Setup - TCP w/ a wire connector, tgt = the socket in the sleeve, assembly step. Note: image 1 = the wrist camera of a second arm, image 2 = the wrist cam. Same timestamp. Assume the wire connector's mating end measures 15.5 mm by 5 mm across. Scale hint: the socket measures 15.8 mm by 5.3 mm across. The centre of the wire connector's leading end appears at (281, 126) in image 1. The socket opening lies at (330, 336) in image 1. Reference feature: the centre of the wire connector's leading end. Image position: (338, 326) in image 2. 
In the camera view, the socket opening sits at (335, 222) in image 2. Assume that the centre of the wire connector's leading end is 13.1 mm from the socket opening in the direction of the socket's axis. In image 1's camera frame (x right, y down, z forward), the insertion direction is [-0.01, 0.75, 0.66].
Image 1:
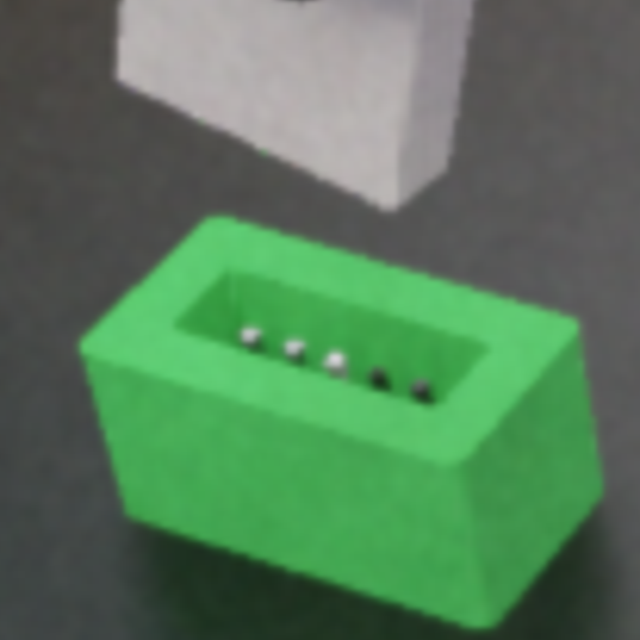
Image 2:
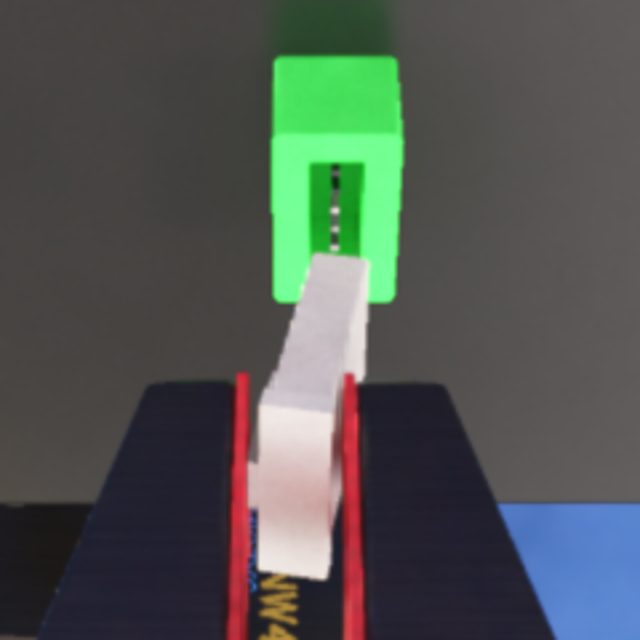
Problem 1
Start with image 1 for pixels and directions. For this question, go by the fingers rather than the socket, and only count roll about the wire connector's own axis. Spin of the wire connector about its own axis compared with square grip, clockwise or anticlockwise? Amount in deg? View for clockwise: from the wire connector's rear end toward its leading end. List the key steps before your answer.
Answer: Across its leading end, its midline runs from (143, 60) to (421, 192)
Square in the fingers, that would run from (141, 61) to (423, 191)
So it's rolled about 1° clockwise
Answer: Clockwise, 1°

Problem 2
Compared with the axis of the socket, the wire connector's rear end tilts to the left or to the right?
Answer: Right

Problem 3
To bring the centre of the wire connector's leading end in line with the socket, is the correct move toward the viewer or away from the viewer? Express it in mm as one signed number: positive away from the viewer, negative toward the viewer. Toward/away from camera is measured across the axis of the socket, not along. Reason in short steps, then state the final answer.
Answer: Image 1: leading end at (281, 126), socket at (330, 336)
Image 2: leading end at (338, 326), socket at (335, 222)
Let g be the gap along the axis, d the offset away from image 1's camera, and s the offset to the right in image 1
s ≈ -0.1 mm
In image 1 it looks 10.2 mm out along the axis: 0.78 g + 0.63 d = 10.2
In image 2 it looks 0.0 mm across the axis (right is positive): -0.77 d - 0.64 s = 0.0
Solving: g = 13.0 mm, d = 0.1 mm
Answer: -0.1
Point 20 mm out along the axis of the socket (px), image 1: (257, 6)
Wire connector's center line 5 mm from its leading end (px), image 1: (292, 38)
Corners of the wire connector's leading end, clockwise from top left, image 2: (312, 250), (369, 257), (362, 397), (308, 390)
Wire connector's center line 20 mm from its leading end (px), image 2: (299, 474)
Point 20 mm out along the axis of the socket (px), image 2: (339, 385)
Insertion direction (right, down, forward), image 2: [0.00, -0.69, 0.73]
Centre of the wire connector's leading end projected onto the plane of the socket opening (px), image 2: (335, 223)
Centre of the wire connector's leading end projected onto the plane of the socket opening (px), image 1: (327, 335)
